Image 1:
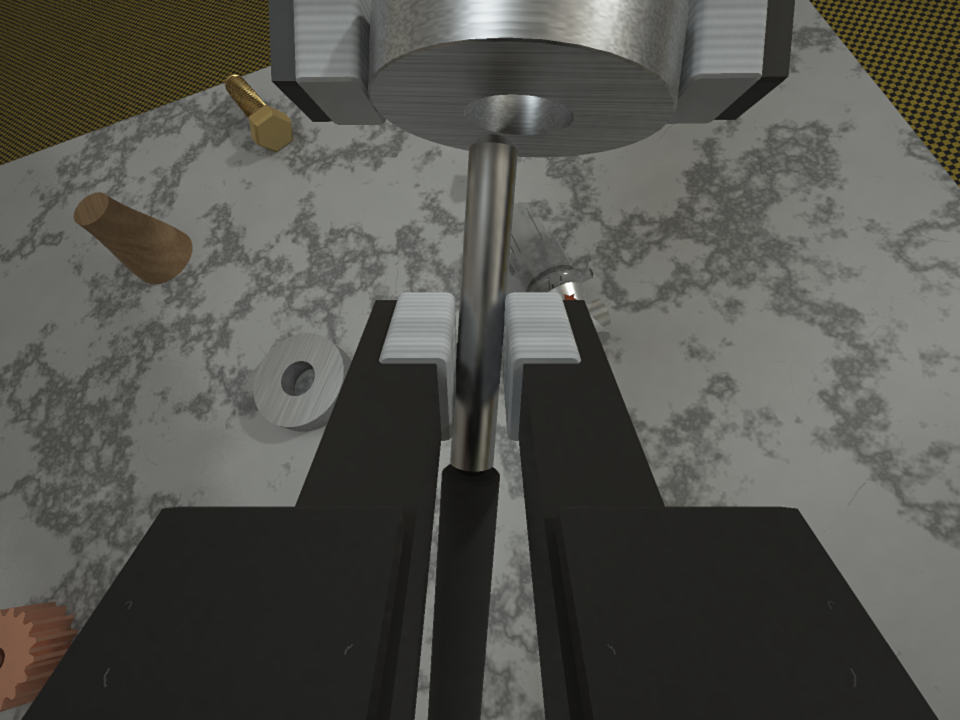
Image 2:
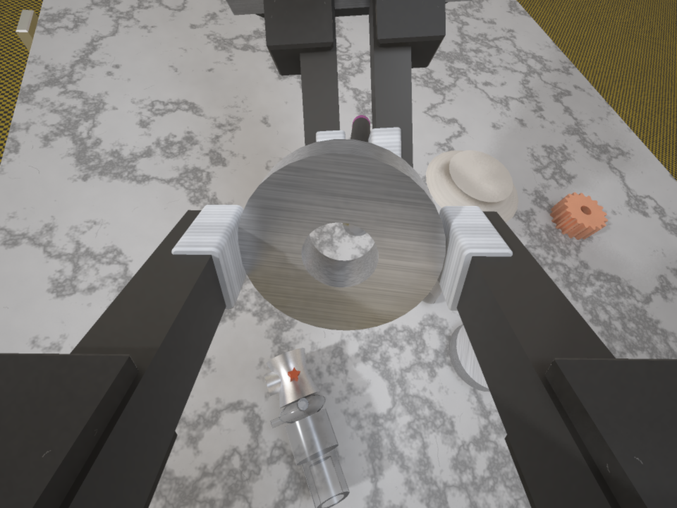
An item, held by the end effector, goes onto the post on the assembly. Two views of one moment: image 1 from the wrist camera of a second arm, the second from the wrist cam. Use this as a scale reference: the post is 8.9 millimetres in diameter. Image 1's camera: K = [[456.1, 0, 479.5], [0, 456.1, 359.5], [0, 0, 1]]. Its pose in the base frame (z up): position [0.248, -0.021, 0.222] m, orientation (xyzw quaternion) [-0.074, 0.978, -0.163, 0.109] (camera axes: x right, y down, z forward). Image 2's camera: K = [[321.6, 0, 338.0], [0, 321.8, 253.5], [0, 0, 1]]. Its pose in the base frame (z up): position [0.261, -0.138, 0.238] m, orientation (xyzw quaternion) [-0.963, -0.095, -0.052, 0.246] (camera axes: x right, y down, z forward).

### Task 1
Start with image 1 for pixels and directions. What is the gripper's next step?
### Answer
Shift the item 4.1 mm left. Then slide it straight on.

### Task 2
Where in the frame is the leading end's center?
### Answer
(518, 117)

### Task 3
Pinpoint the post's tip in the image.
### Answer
(494, 138)

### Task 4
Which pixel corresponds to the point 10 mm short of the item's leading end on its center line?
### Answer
(523, 55)

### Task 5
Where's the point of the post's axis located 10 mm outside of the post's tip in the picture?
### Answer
(498, 78)

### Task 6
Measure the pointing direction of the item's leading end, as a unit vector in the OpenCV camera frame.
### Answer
[-0.07, 0.98, 0.17]

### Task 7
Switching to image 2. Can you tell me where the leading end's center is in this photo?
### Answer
(342, 232)

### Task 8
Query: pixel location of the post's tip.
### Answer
(357, 226)

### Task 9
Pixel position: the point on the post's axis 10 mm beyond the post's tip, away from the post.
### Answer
(356, 243)

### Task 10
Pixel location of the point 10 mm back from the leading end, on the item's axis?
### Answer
(340, 250)

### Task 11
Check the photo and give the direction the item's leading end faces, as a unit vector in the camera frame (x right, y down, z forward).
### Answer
[0.07, -0.54, 0.84]

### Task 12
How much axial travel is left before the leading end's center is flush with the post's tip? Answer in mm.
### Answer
3.8 mm

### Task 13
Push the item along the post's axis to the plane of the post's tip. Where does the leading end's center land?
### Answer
(343, 226)

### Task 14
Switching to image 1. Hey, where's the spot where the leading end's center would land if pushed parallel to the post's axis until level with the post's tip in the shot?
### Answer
(516, 140)
